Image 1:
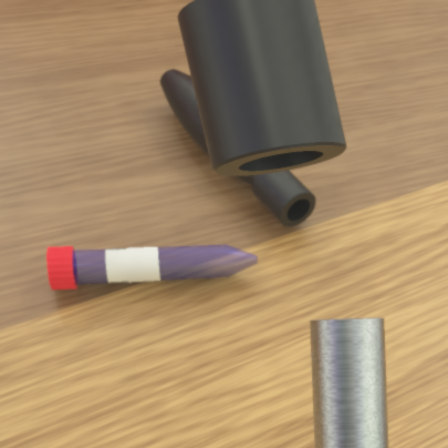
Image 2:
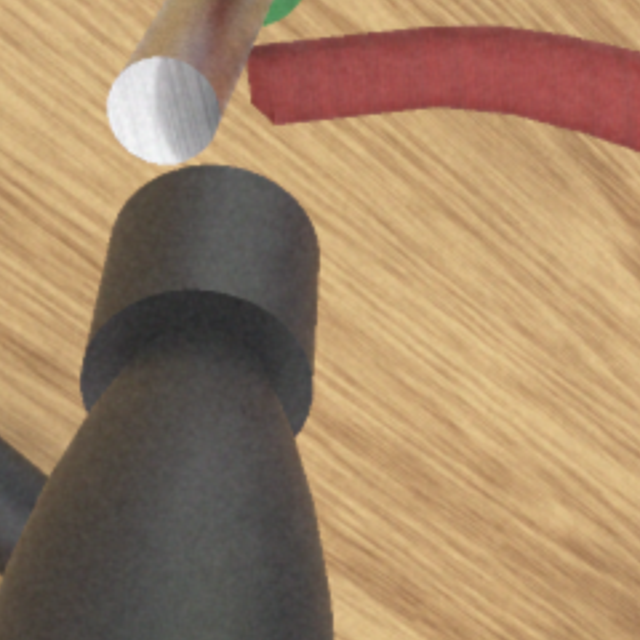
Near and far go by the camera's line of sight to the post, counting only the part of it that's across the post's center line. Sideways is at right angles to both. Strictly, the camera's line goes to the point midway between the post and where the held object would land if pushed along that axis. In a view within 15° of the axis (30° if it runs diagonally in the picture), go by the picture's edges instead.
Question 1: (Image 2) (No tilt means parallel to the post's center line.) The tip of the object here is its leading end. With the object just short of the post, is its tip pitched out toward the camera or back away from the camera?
Out toward the camera
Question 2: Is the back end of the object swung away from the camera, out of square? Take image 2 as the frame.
Yes
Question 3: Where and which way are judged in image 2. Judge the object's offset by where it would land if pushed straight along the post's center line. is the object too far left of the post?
no
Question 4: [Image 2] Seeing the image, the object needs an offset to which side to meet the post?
The left
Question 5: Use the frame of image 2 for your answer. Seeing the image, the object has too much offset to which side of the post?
The right
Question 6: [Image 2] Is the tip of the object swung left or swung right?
It's swung left.
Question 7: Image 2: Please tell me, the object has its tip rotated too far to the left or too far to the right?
Too far to the left.
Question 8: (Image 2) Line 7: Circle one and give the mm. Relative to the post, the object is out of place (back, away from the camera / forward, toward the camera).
Back, away from the camera, 2.0 mm
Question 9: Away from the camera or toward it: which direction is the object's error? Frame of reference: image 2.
Away from the camera.
